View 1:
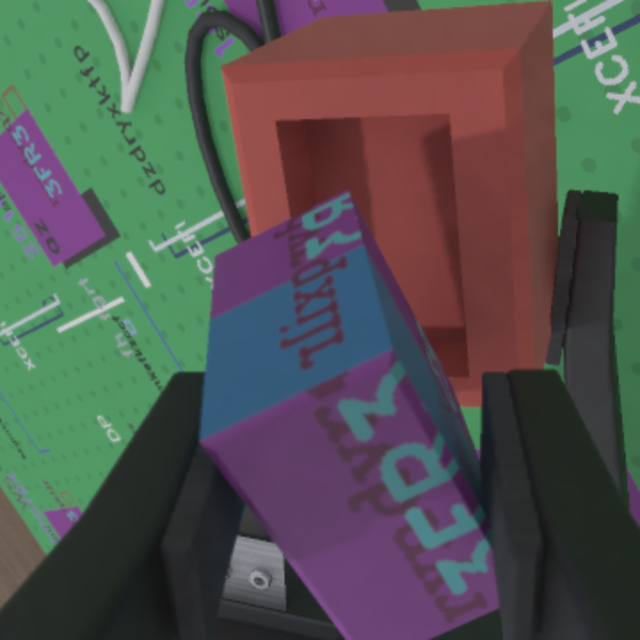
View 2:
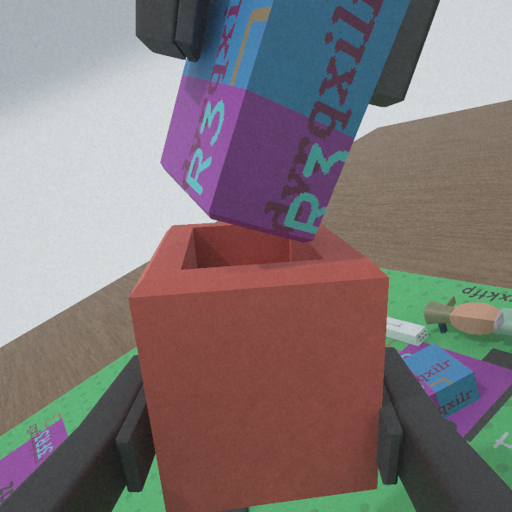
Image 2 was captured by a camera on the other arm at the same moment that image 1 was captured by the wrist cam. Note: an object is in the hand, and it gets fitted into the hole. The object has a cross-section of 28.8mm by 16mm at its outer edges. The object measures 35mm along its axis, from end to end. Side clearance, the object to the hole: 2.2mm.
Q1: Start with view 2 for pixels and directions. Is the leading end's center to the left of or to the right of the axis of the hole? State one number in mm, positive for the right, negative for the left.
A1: -3

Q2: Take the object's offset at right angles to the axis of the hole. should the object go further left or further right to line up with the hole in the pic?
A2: further right

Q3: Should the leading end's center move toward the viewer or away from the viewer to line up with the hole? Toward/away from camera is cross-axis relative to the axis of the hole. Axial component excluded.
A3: away

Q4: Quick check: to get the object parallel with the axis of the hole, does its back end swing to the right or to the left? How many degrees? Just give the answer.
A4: left, 22 degrees

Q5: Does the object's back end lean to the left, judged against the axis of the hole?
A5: no

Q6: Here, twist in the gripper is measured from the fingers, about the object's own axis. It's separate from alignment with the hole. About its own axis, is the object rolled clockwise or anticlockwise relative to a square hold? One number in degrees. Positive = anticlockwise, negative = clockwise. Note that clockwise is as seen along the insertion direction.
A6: 24

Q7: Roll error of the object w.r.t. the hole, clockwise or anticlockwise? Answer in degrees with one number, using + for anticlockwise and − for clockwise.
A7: 19

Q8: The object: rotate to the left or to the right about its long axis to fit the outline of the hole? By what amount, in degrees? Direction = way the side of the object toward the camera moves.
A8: left, 19 degrees

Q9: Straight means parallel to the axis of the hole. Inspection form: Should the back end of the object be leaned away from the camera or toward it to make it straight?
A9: The back end should be leaned 3° away from the camera.

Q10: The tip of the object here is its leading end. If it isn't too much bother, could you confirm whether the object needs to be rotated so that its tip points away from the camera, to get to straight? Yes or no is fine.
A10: No
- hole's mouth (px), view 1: [376, 254]
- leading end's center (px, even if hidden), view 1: [340, 321]
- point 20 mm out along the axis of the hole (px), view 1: [322, 332]
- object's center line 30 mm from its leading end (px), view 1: [372, 492]
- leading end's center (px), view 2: [227, 202]
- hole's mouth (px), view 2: [246, 240]
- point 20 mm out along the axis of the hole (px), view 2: [238, 116]
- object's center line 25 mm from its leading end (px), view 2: [282, 29]
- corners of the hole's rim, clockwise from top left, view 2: [192, 227], [288, 221], [324, 259], [180, 269]
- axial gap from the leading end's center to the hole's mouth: 7 mm
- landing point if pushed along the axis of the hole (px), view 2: [231, 248]
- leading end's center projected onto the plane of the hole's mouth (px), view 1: [358, 294]
